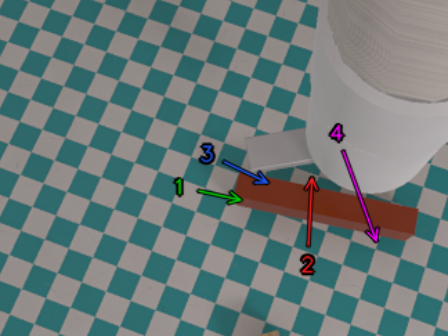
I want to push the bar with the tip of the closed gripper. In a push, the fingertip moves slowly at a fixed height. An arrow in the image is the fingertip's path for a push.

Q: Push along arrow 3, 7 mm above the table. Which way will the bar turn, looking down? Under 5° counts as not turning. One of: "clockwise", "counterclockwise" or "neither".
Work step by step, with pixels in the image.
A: The push goes from (223, 161) to (266, 182).
In the image, it goes mostly right.
The center of mass is at (324, 207).
The push's line passes through the center of mass.
Pushing right, through the center of mass, slides it with almost no turn.
Answer: neither
